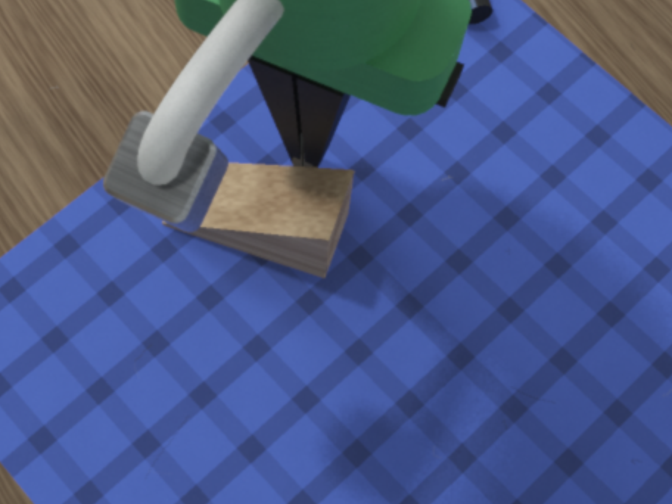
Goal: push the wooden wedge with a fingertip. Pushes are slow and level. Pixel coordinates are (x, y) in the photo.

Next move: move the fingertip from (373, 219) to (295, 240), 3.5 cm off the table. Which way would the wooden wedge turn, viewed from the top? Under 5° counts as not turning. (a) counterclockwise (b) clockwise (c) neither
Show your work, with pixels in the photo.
In the photo, it goes mostly left.
The center of mass is at (279, 213). Projected to the push's height, it's at (278, 197).
The push's line passes below the center of mass.
Pushing left, below the center of mass, turns it clockwise.
Answer: b
